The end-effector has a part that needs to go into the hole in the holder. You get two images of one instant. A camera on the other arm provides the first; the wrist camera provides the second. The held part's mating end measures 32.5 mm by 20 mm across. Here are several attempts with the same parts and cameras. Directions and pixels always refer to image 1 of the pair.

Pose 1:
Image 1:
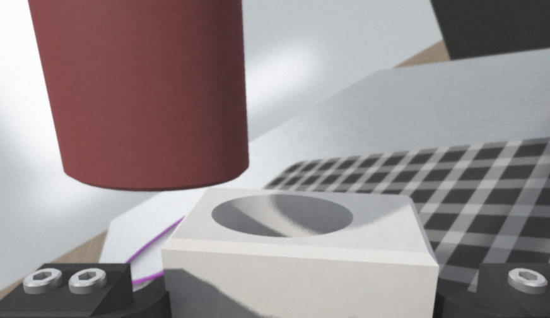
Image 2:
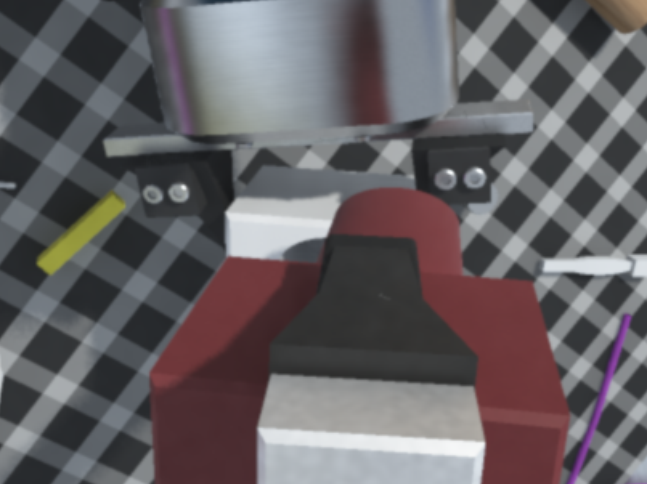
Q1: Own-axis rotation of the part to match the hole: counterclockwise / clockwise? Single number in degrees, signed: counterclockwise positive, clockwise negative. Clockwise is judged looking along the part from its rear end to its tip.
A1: 0
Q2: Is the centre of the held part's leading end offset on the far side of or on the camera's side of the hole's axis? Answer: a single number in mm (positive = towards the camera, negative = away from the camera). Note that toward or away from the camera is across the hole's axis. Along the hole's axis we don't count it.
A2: 19
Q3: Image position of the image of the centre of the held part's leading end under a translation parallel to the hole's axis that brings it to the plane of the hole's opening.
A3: (170, 268)

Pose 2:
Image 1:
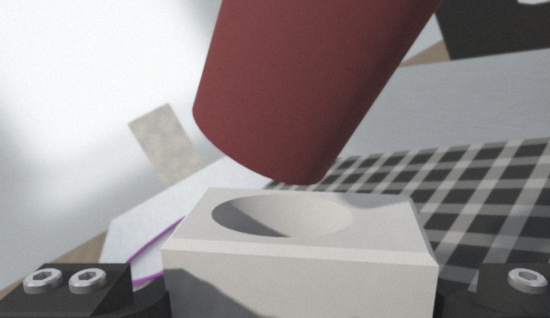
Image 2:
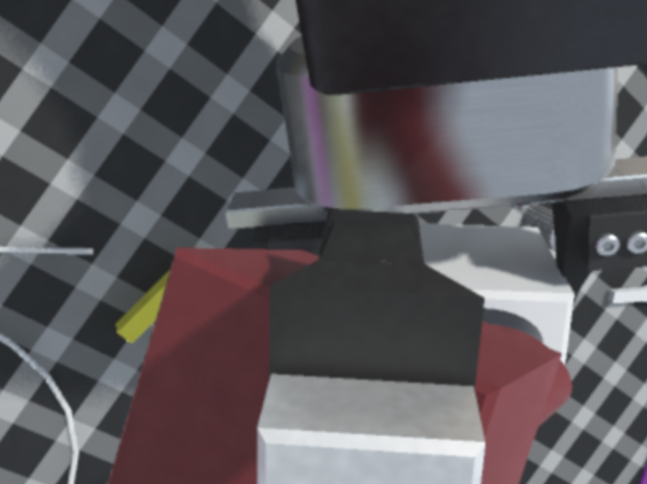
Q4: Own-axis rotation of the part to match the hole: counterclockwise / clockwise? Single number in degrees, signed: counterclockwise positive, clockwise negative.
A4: 12
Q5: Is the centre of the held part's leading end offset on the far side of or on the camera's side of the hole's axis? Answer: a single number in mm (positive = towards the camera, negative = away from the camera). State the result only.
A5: 3
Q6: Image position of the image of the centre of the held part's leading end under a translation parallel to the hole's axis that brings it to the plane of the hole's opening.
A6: (260, 221)

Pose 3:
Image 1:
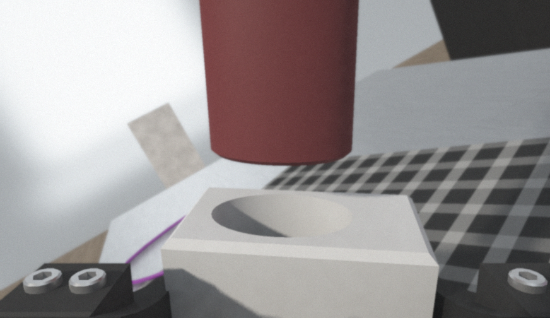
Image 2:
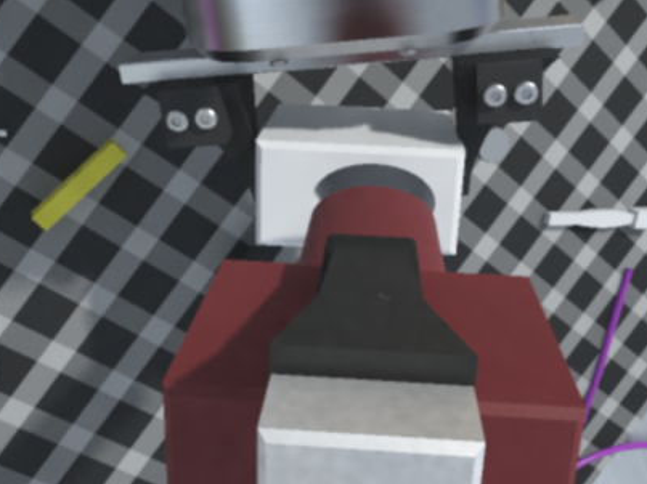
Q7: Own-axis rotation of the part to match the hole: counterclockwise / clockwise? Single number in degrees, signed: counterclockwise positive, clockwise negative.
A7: 0
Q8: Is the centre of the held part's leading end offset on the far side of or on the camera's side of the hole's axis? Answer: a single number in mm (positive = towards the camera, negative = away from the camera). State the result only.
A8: 0
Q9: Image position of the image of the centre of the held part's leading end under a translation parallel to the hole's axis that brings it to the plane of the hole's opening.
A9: (281, 213)

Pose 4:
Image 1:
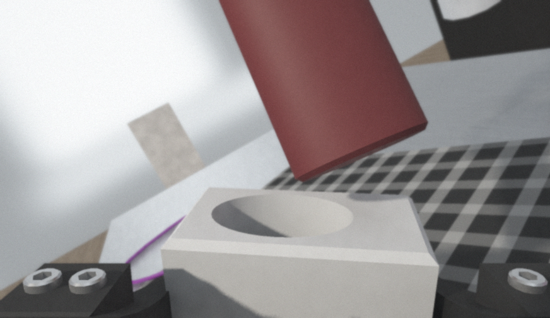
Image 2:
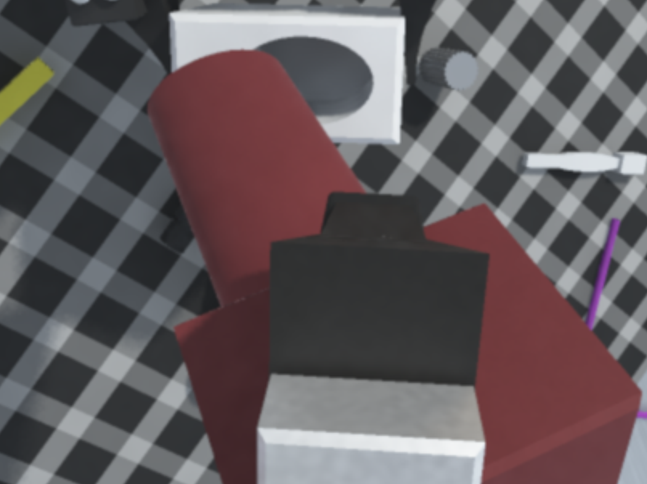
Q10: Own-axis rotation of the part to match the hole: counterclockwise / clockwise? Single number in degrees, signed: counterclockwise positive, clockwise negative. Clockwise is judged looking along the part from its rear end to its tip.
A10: -13
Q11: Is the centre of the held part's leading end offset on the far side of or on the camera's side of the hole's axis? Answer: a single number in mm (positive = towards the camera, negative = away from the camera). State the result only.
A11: 1
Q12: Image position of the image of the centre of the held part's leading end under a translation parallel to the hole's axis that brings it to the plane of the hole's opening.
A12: (360, 217)

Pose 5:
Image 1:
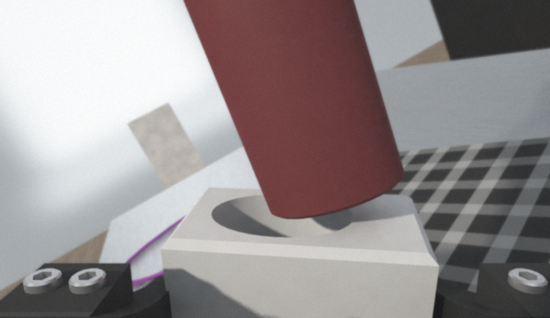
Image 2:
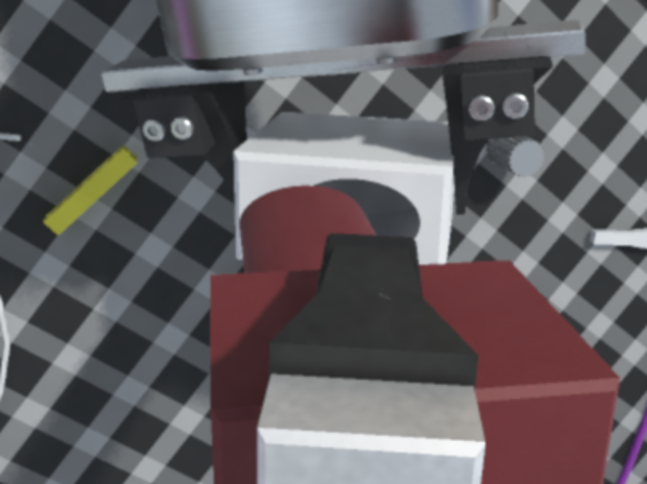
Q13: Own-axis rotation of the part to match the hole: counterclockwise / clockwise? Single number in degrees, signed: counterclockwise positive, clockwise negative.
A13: 0
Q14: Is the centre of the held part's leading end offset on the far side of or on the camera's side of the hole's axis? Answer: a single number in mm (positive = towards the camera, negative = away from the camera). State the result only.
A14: 1
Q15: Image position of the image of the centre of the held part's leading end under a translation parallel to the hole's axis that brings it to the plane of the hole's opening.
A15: (335, 216)
